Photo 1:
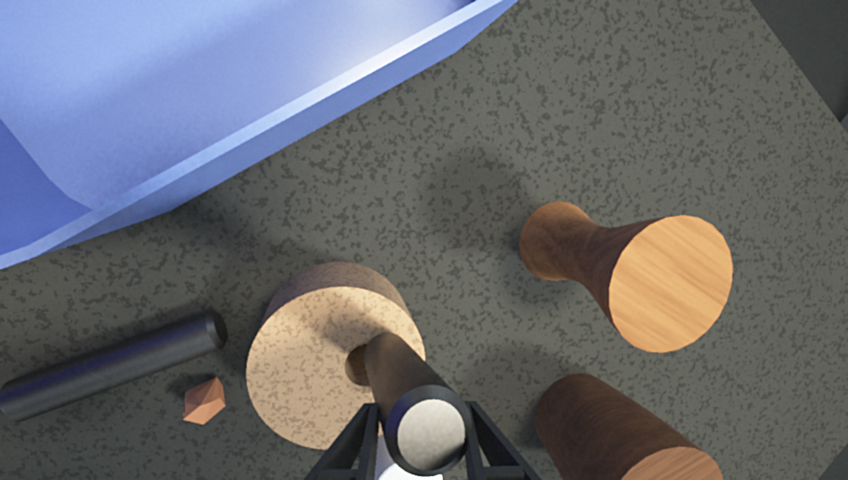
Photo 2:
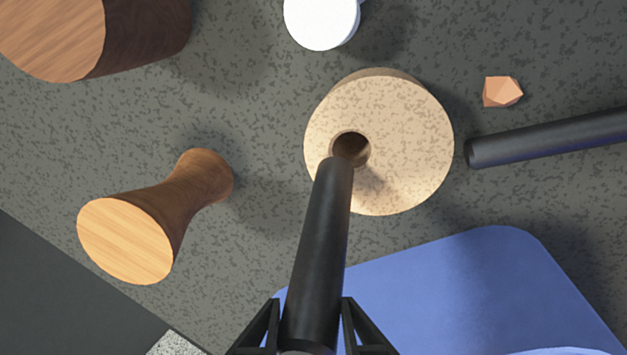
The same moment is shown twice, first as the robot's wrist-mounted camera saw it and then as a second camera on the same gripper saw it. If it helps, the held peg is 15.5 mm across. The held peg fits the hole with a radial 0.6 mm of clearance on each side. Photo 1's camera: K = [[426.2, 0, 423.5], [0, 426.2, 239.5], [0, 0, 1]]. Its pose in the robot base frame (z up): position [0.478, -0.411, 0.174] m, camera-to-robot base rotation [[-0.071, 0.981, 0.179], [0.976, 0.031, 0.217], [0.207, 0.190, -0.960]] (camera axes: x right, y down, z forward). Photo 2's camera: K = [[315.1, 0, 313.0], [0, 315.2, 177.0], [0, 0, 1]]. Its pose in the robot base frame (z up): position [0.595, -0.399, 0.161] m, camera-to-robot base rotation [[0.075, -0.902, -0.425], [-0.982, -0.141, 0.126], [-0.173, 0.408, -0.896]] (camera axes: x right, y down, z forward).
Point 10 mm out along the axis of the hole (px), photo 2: (349, 160)
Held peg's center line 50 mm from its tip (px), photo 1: (408, 394)
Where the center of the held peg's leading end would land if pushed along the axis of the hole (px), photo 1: (384, 348)
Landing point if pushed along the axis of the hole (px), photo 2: (337, 164)
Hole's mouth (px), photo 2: (351, 151)
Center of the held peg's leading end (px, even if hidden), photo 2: (335, 168)
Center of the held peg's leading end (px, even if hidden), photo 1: (386, 354)

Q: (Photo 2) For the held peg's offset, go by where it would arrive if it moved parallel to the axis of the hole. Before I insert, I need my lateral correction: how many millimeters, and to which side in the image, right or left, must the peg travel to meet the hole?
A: 4.5 mm, right

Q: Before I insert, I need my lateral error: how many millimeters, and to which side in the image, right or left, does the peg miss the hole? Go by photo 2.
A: 4.5 mm, left

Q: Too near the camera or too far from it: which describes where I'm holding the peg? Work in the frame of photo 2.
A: Too far from it.

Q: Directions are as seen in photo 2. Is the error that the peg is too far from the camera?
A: Yes
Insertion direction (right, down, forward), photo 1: [-0.21, -0.19, 0.96]
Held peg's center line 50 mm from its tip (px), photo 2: (318, 271)

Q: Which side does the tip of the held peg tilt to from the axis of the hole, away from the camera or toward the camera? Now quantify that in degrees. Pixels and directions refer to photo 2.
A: Toward, 15.3°

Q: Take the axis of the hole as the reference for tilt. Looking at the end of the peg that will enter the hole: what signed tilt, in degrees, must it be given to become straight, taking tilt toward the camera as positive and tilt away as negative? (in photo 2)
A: -15.3°
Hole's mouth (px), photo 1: (368, 367)
